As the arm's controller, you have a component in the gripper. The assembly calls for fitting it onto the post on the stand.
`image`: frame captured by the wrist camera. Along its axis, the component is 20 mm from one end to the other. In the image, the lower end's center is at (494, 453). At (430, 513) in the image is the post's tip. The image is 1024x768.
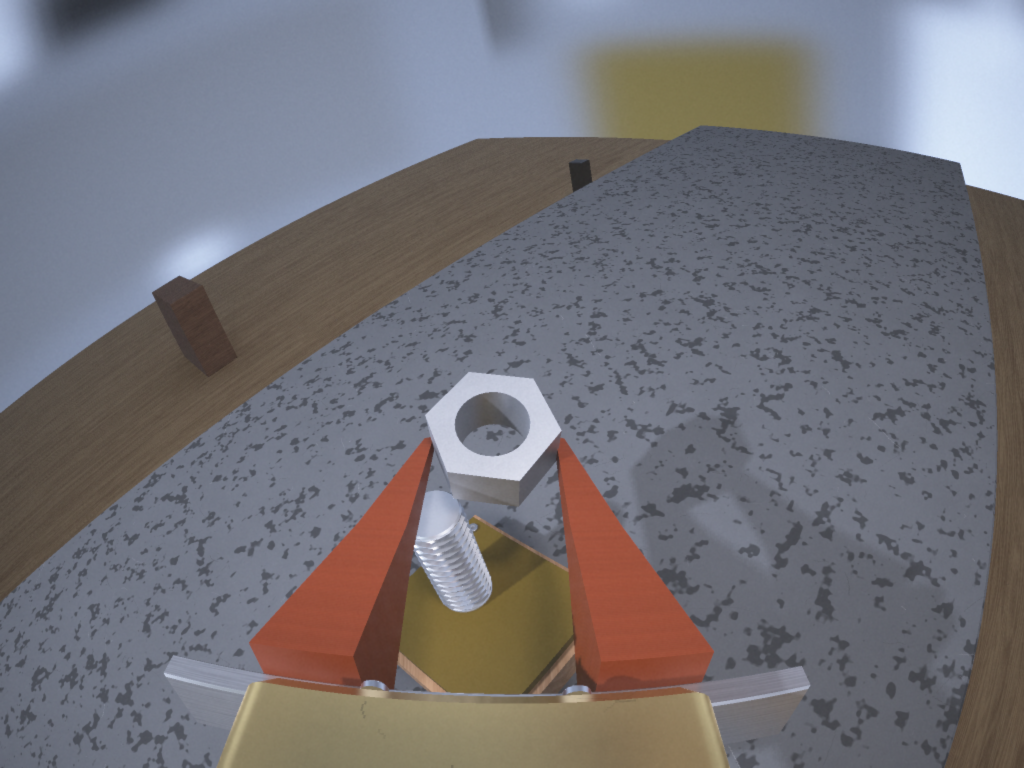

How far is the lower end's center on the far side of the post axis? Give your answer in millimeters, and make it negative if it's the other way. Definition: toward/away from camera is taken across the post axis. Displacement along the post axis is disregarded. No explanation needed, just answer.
4.1
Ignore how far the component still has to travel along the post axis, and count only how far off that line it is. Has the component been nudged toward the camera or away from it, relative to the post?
Away from it
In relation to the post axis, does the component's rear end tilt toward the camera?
Yes
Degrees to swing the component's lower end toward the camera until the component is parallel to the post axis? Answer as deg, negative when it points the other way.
20
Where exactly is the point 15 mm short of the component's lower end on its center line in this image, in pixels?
(492, 431)
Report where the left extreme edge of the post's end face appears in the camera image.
(402, 522)
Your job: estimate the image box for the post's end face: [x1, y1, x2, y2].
[401, 490, 459, 536]
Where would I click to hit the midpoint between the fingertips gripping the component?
(494, 442)
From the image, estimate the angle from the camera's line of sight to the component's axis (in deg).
29
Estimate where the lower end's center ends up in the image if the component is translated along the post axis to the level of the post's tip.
(501, 478)
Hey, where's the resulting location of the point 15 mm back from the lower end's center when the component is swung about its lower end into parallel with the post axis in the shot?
(485, 421)
